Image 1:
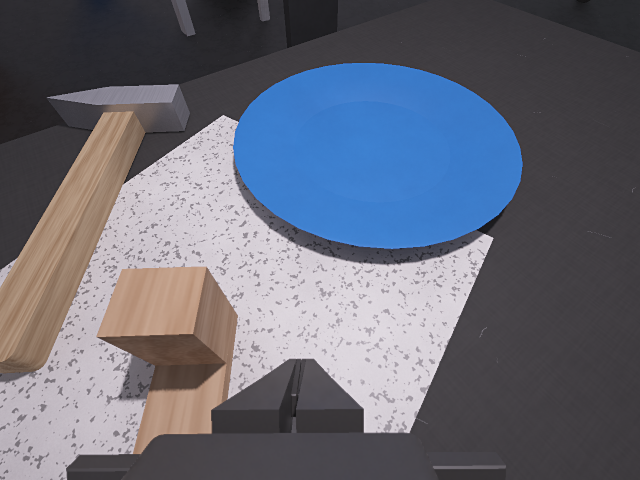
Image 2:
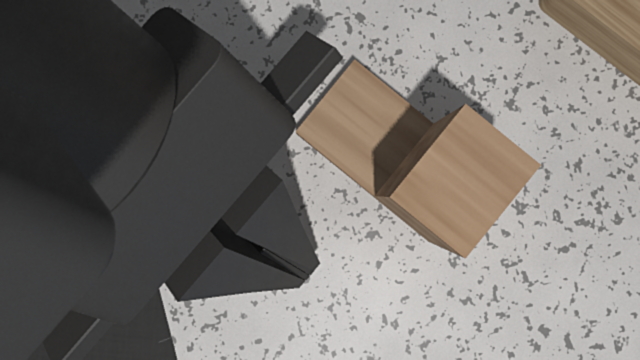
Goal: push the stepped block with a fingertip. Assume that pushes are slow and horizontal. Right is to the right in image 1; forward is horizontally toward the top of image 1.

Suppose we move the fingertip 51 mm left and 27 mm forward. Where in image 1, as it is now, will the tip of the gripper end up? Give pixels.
(214, 317)

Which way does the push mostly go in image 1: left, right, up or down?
left

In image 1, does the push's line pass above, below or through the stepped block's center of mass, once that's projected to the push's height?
Above it

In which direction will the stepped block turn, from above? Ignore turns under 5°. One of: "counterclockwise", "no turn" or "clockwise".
counterclockwise
